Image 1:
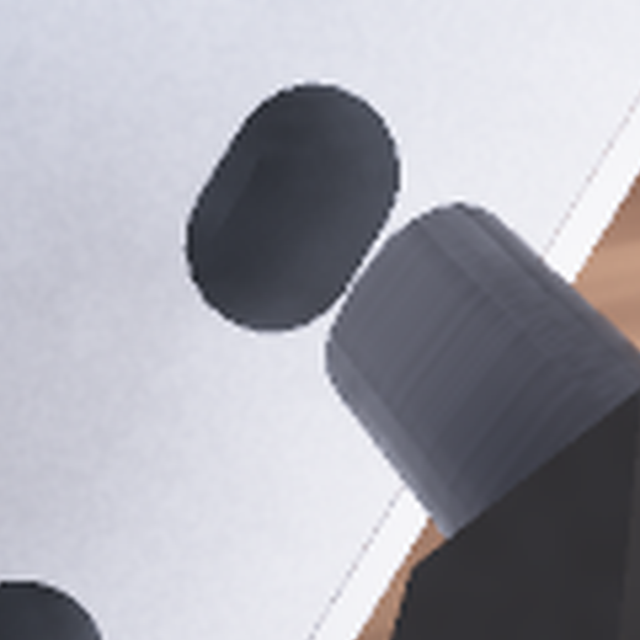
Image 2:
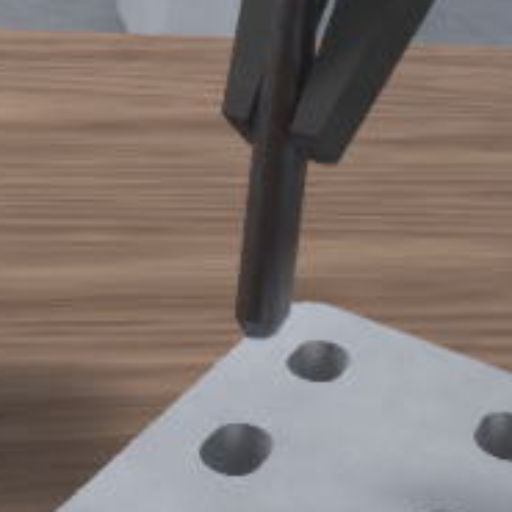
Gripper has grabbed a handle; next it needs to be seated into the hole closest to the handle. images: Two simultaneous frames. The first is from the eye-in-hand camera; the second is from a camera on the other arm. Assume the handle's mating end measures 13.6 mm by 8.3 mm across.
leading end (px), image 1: (400,285)
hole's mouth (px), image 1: (294,209)
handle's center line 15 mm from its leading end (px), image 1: (491,388)
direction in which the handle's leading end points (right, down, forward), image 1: [-0.33, -0.45, 0.83]
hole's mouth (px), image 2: (236,448)
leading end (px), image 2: (260,333)
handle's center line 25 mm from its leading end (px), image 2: (274,205)
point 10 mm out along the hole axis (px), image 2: (243,406)
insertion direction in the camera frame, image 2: [-0.11, 0.90, 0.41]
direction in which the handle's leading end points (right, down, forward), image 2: [-0.10, 0.98, 0.19]
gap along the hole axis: 25.8 mm
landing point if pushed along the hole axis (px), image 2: (243,442)
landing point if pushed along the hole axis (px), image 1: (274,238)
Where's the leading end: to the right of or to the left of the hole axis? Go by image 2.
right
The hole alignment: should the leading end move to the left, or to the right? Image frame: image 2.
left
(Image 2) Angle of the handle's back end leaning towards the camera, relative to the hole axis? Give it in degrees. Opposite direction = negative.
-14
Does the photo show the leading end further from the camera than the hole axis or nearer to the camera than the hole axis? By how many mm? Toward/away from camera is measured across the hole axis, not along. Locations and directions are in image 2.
further, 2.2 mm
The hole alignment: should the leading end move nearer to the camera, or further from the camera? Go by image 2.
nearer
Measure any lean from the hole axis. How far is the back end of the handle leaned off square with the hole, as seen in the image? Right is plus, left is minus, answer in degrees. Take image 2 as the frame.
-2°
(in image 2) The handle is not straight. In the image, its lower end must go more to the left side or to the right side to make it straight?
left
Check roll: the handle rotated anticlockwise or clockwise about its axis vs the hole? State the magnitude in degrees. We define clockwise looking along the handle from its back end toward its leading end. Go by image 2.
clockwise, 1 degree
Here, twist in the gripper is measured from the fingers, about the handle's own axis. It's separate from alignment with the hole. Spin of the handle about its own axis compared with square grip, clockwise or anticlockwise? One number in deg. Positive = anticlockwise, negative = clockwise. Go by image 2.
-1
